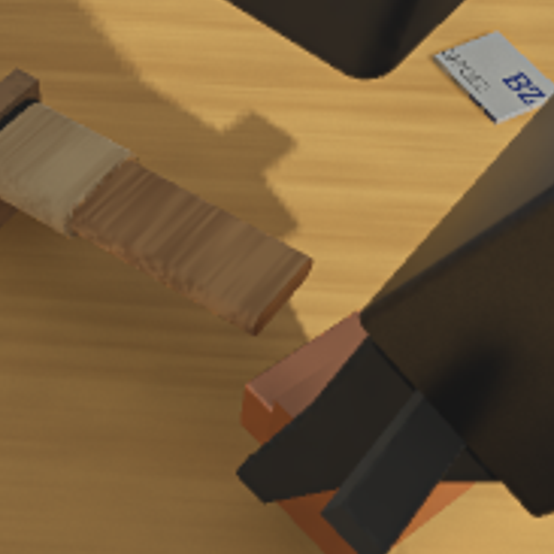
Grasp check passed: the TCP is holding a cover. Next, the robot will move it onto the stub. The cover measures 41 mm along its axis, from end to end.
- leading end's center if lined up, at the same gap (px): (331, 323)
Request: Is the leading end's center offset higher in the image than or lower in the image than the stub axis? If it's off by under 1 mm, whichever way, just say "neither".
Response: lower
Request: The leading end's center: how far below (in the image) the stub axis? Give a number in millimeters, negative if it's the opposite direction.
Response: +11.6
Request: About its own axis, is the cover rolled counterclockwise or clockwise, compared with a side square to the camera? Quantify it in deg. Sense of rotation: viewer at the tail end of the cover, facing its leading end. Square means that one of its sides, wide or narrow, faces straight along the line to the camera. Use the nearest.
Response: 30° clockwise
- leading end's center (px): (299, 366)
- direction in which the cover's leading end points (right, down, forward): [-0.62, -0.68, 0.40]
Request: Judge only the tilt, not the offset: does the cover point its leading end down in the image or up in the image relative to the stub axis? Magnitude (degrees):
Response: 13° up
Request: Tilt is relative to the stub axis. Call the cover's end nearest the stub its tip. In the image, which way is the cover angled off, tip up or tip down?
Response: Tip up
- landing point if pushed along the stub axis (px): (250, 337)
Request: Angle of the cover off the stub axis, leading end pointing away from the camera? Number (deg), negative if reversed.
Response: +8
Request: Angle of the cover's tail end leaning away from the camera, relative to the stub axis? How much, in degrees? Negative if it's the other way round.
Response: -8
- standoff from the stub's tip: 13.0 mm
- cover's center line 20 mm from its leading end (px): (361, 426)
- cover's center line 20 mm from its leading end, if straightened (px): (377, 411)
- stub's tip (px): (283, 296)
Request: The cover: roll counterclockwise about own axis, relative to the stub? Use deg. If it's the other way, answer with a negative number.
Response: -1
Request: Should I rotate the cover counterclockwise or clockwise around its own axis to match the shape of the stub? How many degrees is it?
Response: 1° counterclockwise
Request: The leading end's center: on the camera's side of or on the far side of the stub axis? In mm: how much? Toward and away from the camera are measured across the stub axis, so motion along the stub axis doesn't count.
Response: Hard to tell from this view: probably between 14.0 mm to the camera's side and 4.0 mm to the camera's side. I'd look again from closer, or from another side.
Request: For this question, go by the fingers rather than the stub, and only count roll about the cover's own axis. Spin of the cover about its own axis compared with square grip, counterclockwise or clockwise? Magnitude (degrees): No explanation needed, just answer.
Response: 5° counterclockwise
